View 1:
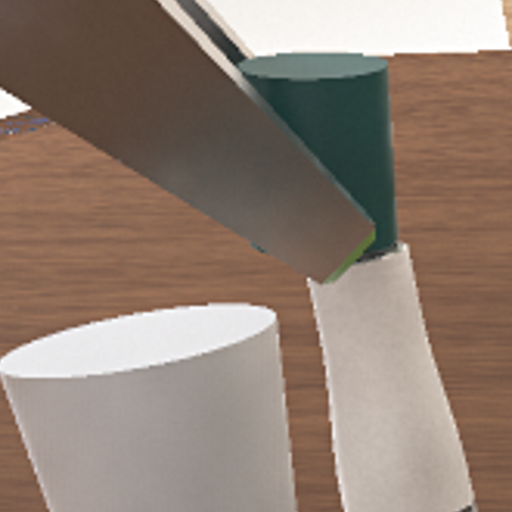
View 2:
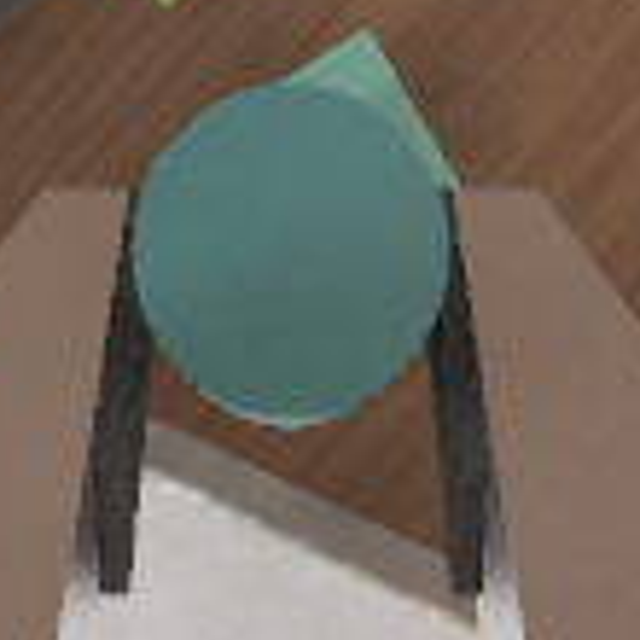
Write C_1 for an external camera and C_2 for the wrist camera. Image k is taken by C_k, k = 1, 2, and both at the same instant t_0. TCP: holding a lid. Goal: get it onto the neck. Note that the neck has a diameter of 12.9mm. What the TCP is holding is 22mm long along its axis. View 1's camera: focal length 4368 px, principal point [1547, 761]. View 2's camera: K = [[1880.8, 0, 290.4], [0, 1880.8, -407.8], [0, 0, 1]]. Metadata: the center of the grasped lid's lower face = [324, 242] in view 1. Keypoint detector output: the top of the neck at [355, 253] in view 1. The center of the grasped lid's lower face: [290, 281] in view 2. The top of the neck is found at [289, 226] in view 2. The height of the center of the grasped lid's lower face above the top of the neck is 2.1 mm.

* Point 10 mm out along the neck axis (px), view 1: [339, 175]
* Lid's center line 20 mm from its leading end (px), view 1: [314, 84]
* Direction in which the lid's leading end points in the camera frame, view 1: [-0.03, 0.94, 0.34]
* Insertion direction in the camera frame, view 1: [0.12, 0.94, 0.33]
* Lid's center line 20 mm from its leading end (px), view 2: [290, 249]
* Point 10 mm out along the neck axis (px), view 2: [281, 230]
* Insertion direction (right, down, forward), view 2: [0.05, 0.30, 0.95]
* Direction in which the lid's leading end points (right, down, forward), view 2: [0.00, 0.43, 0.90]
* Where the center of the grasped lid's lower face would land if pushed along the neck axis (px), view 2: [292, 279]
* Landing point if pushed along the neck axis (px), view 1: [328, 258]
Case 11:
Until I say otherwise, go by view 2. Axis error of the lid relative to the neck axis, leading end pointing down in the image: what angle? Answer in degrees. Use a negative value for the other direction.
8
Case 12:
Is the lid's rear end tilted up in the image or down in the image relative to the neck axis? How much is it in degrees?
Up, 8°
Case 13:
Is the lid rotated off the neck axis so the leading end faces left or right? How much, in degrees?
Left, 3°
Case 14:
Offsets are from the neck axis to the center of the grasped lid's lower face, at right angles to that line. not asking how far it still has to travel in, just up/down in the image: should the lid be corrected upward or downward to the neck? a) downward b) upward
b
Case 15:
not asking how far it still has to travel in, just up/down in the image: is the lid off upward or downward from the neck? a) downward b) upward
a
